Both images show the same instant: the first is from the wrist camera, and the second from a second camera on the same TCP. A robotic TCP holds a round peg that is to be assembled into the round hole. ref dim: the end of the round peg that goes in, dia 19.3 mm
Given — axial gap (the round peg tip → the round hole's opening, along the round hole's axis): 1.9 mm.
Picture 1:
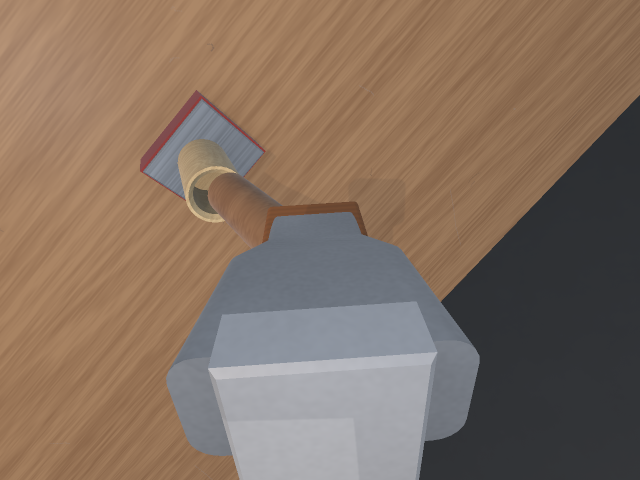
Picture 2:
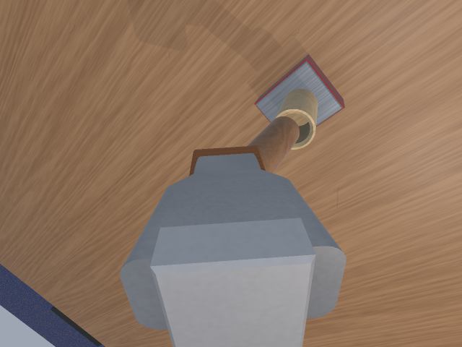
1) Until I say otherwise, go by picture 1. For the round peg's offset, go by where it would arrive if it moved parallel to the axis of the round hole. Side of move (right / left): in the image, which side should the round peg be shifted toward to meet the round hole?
Left
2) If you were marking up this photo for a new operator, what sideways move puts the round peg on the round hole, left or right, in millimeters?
Left, 5 mm
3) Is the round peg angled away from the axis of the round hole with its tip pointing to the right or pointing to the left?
left
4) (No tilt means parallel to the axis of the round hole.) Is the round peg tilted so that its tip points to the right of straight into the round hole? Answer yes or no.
no
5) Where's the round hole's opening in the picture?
(216, 195)
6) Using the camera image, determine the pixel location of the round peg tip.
(229, 193)
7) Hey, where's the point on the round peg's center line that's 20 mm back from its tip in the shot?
(246, 208)
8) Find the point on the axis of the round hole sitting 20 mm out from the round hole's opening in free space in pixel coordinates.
(224, 212)
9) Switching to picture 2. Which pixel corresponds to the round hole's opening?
(293, 130)
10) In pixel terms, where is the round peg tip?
(284, 131)
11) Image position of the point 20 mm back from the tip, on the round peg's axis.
(273, 143)
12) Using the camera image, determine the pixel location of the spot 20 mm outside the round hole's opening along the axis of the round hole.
(289, 143)
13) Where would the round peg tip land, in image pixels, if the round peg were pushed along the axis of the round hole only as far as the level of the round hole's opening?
(284, 130)
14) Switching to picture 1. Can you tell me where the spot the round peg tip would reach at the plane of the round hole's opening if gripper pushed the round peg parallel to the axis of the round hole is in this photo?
(228, 192)
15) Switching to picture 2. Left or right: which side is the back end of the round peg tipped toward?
Left
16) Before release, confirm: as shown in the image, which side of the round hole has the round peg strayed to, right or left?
Left
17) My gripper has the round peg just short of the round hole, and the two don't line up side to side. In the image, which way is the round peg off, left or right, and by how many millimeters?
Left, 5 mm
